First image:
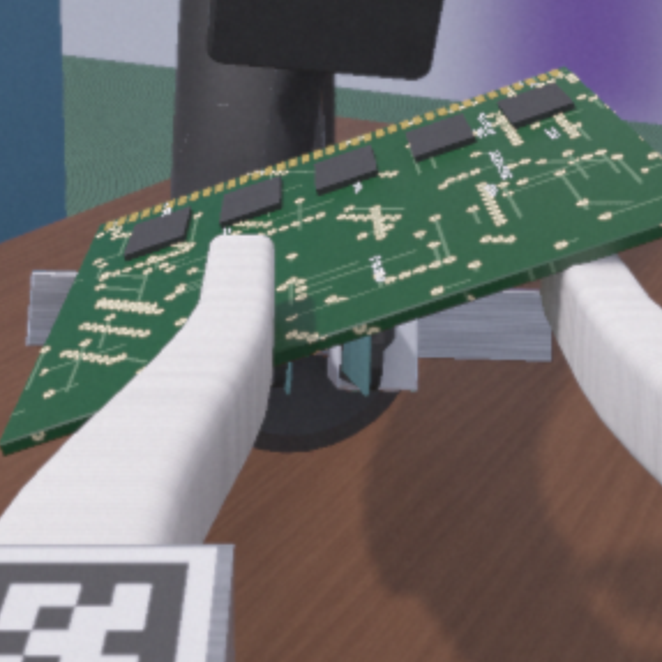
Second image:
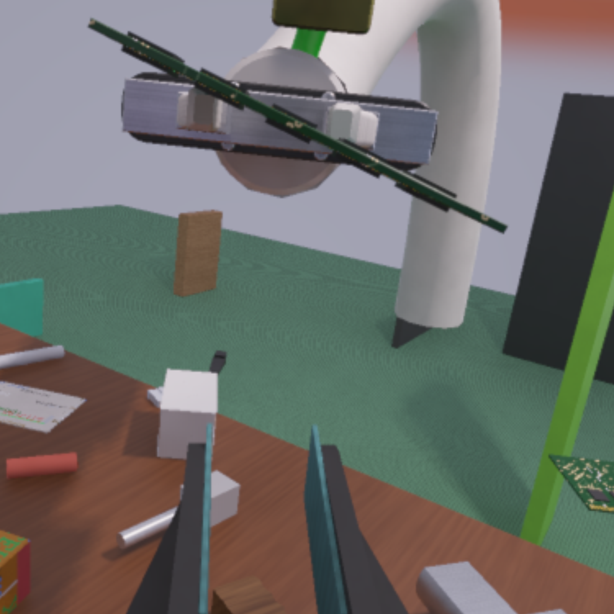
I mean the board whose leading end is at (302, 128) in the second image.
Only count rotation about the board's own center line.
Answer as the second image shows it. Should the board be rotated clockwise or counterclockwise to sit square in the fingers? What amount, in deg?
19° counterclockwise
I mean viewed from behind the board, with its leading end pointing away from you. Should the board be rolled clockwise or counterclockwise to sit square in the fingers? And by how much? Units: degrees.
19° clockwise
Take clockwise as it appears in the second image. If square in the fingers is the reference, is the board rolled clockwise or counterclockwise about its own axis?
Clockwise
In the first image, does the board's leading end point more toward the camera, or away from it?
Away
